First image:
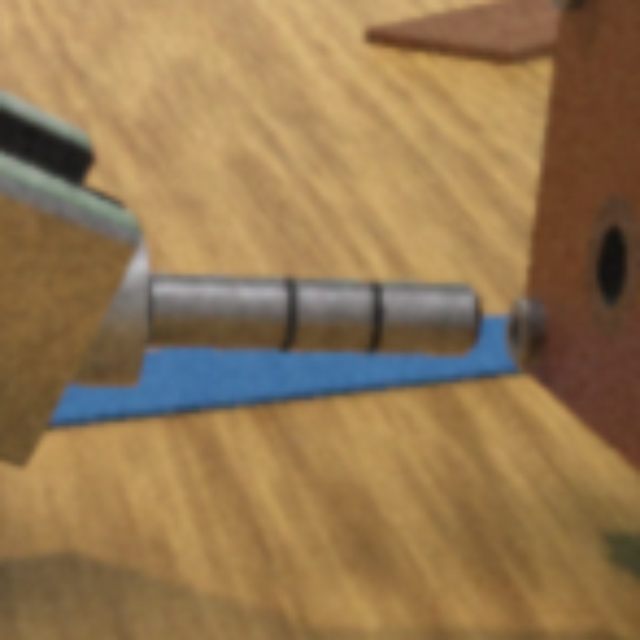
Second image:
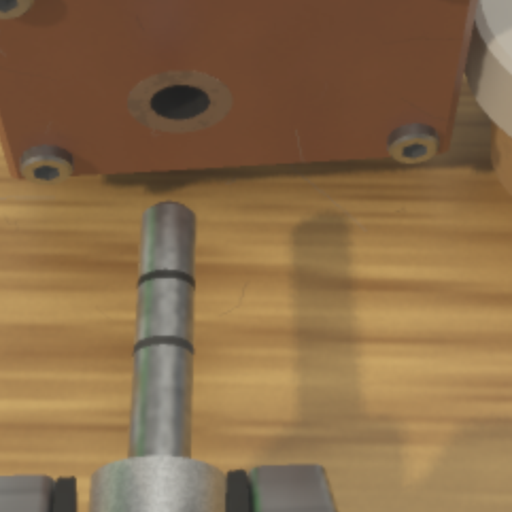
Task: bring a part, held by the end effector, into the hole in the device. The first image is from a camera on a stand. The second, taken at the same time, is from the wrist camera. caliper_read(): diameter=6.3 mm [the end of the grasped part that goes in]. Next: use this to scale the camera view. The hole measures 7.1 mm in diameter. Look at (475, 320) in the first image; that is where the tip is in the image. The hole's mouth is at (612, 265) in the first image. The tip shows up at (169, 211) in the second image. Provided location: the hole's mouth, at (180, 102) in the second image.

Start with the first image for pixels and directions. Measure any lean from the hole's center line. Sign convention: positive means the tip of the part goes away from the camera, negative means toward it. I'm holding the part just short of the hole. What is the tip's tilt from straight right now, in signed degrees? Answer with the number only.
-2.3
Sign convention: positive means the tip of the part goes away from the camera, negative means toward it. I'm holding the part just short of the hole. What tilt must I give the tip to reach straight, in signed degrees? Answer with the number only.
2.3
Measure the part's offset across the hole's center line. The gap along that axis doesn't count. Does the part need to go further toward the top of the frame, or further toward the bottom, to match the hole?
Further toward the top
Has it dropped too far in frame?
Yes
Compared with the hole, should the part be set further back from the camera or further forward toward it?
Further forward
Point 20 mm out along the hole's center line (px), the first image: (391, 260)
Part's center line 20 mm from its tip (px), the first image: (250, 313)
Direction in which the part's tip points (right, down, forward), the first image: [0.99, 0.01, 0.16]
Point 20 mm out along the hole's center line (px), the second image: (182, 255)
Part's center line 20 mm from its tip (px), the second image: (162, 381)
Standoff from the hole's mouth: 11.3 mm
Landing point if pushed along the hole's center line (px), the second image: (168, 129)
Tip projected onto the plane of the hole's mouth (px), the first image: (597, 322)
